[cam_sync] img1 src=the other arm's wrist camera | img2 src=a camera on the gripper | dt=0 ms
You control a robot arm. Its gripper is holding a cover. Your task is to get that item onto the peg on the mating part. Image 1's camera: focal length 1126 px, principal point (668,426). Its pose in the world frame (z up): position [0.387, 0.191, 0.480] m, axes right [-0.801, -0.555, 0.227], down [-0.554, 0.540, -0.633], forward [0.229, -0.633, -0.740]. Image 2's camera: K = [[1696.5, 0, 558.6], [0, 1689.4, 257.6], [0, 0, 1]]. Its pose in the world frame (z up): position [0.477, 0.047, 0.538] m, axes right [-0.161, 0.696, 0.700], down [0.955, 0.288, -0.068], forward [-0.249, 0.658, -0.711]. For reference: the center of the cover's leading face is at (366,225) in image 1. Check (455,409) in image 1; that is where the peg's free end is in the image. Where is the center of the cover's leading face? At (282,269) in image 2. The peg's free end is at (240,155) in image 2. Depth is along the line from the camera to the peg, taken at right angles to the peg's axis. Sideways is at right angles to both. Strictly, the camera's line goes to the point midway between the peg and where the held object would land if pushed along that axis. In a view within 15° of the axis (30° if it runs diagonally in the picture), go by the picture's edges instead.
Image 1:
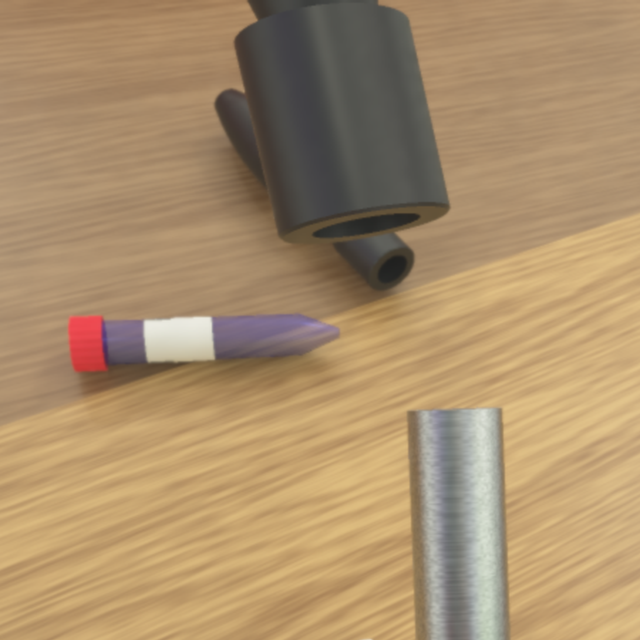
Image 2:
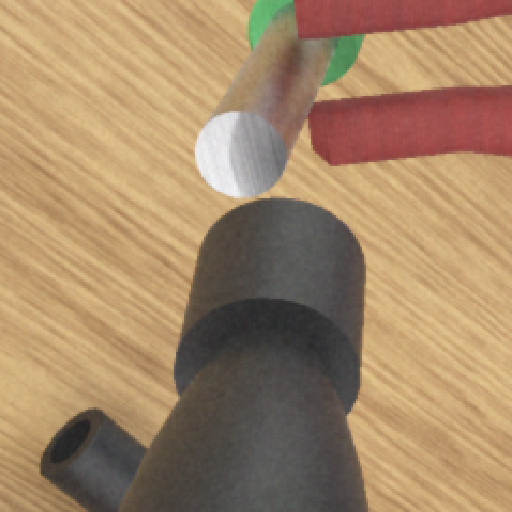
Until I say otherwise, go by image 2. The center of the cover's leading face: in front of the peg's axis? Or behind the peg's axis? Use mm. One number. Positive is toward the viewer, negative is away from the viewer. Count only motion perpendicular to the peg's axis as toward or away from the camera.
-2.6
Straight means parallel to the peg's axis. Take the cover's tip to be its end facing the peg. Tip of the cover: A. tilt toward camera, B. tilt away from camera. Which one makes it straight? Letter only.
B
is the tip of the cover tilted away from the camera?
no
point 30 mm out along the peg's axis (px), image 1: (443,94)
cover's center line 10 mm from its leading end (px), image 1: (342,116)
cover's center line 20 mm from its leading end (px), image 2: (265,394)
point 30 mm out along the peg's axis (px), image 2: (184,261)
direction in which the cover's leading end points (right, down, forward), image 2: [-0.07, -0.51, 0.86]
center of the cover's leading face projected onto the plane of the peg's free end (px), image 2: (304,209)
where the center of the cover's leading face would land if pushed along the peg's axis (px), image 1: (374,412)
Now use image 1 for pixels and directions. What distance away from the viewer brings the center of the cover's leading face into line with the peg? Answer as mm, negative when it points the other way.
+3.9
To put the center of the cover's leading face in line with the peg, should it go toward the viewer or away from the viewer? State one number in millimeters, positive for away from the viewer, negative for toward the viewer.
+3.9
